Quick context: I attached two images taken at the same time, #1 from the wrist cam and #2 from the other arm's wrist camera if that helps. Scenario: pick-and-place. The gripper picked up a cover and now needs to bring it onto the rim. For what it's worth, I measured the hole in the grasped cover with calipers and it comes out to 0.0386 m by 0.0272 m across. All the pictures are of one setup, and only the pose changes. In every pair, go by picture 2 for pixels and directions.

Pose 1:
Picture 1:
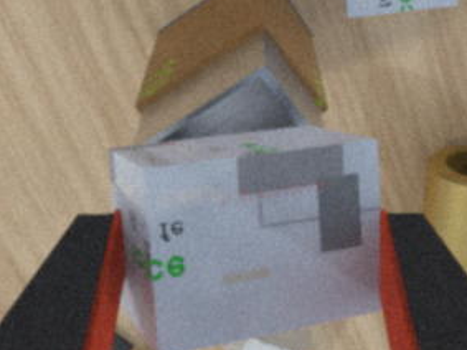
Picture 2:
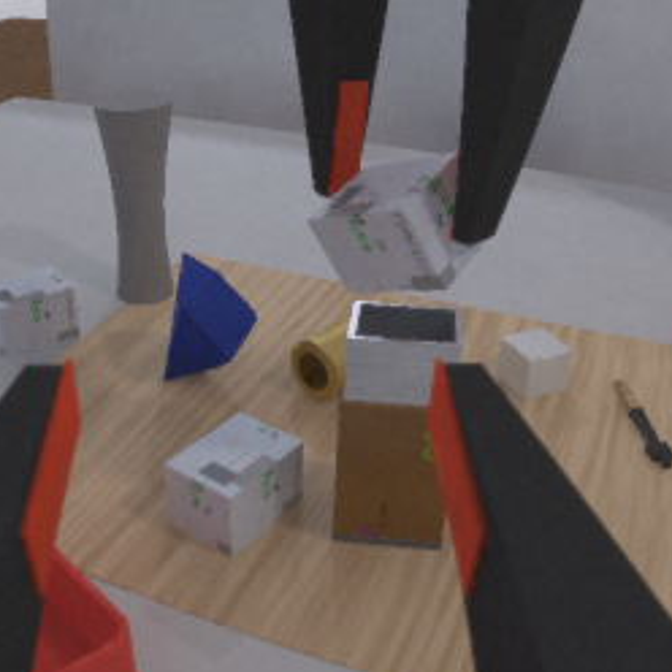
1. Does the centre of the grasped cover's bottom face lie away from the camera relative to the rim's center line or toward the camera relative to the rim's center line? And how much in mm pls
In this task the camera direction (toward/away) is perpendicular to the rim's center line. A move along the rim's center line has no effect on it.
away, 1.0 mm

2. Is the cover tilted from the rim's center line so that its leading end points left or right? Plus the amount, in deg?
right, 29 deg

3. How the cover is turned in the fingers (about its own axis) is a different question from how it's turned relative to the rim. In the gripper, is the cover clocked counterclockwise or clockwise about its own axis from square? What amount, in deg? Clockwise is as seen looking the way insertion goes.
counterclockwise, 4 deg

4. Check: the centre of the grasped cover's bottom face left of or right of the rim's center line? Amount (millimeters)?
right, 3.3 mm

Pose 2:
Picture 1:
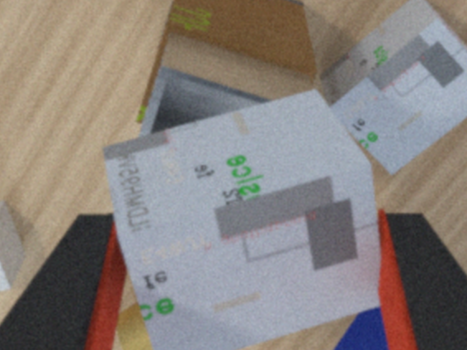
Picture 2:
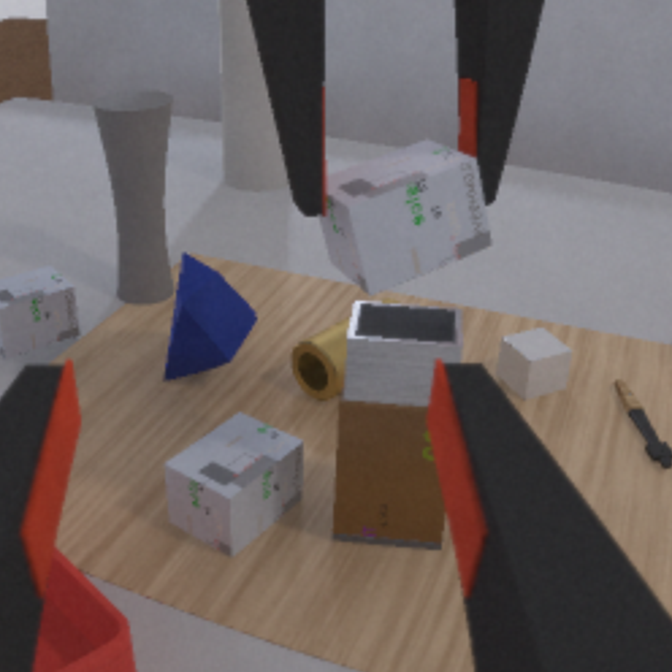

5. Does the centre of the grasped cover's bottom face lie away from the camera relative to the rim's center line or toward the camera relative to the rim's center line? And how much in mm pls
toward, 2.9 mm

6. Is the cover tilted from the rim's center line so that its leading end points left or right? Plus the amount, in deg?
right, 15 deg

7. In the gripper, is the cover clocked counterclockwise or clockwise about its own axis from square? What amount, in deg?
counterclockwise, 9 deg

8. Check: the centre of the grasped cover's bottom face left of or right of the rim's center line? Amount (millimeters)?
left, 0.5 mm

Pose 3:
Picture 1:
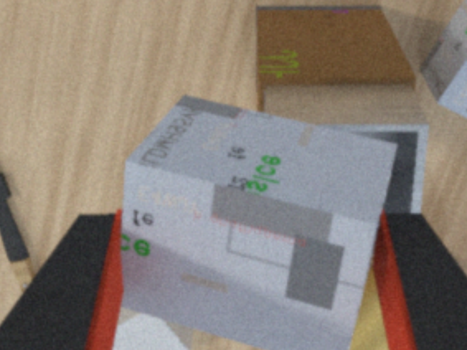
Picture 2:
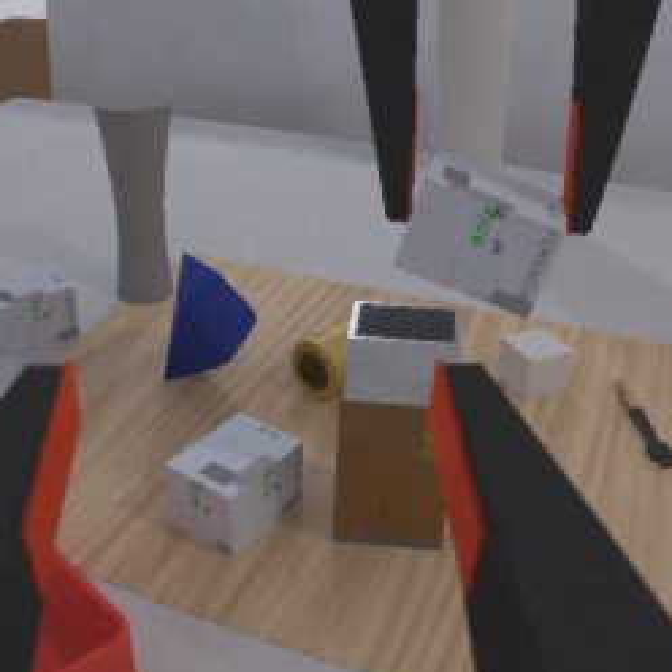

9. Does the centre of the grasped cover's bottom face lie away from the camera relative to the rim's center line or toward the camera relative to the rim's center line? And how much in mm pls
toward, 10.8 mm

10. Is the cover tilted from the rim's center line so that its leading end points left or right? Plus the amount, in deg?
left, 16 deg

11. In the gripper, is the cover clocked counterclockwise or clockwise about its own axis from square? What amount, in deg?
clockwise, 7 deg

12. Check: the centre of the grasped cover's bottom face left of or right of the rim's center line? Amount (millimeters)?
right, 17.3 mm

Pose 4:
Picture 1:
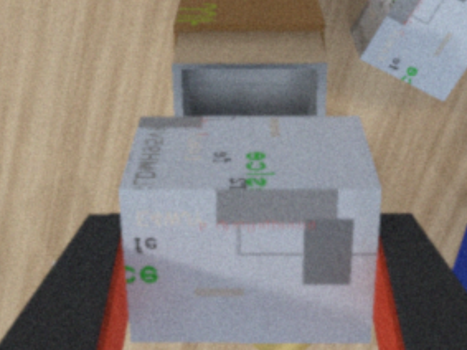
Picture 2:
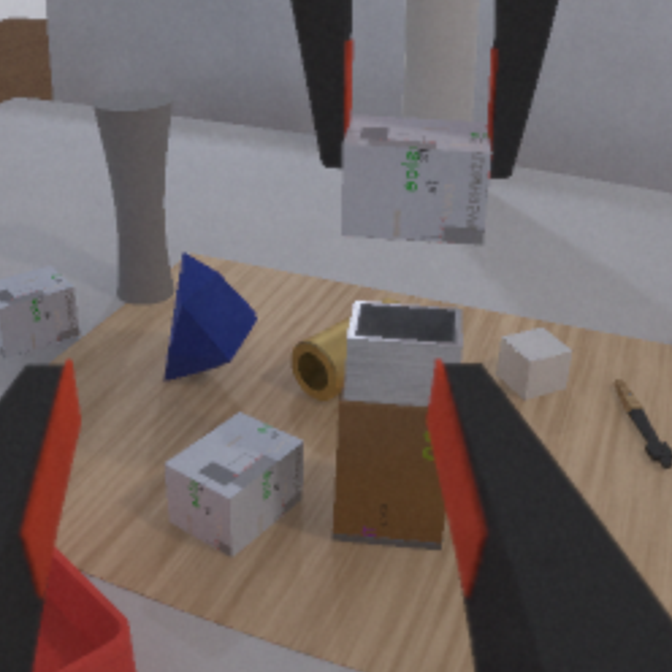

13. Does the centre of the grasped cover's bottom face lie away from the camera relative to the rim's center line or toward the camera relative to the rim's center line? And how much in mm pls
0.0 mm

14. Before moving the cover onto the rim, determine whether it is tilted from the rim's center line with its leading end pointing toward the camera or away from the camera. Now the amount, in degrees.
0 deg

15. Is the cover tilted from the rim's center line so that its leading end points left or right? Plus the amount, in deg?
0 deg

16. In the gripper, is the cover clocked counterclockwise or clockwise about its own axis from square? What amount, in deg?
0 deg

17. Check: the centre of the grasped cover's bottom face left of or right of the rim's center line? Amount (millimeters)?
0.0 mm

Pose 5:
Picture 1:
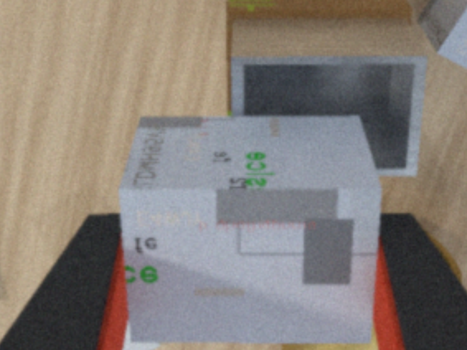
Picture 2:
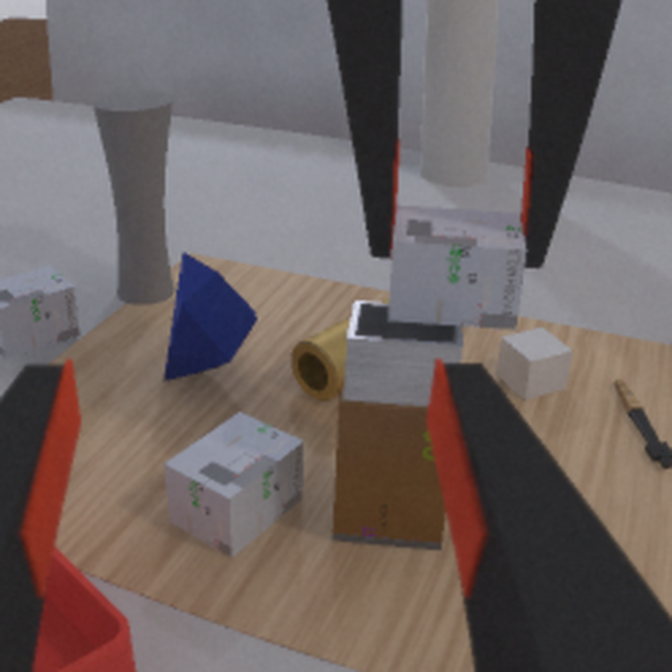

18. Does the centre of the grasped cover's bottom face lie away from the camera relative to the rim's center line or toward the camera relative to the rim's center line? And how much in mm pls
away, 15.1 mm

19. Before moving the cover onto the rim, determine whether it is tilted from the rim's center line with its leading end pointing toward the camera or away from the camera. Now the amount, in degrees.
0 deg

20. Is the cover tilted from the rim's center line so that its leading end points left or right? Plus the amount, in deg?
0 deg

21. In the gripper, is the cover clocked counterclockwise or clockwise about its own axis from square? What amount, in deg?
0 deg

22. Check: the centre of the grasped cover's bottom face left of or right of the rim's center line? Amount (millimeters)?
right, 14.8 mm
